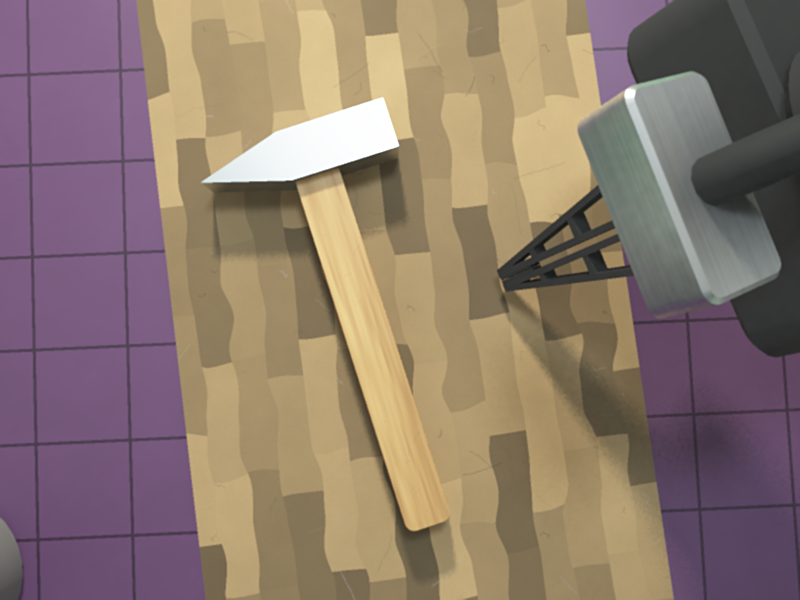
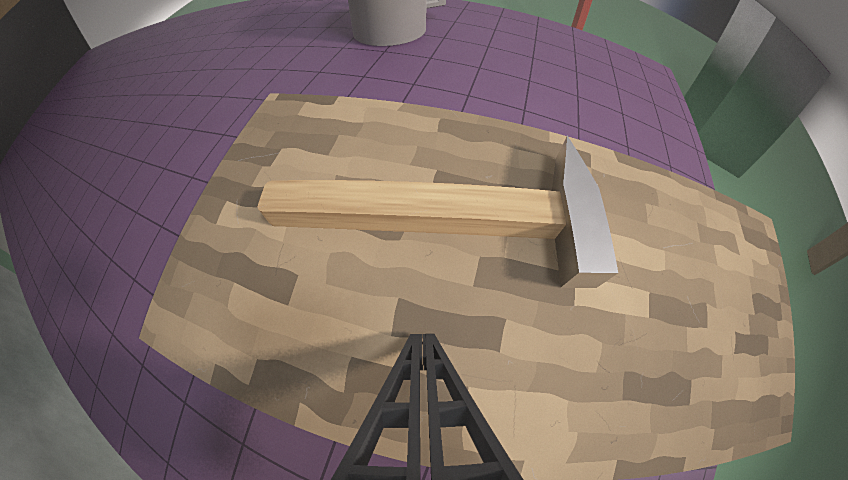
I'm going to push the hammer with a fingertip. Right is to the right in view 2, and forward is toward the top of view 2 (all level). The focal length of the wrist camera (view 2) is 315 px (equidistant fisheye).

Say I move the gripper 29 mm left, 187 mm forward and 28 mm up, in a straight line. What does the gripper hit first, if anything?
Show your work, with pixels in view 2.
Path of the gripper's tip: [422, 340] to [383, 55]
Height above the table: 8 mm to 36 mm
After 61 mm, a finger hits the hammer at [415, 216].
Answer: The hammer

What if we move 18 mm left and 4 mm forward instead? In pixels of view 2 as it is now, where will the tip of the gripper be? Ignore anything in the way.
[383, 330]
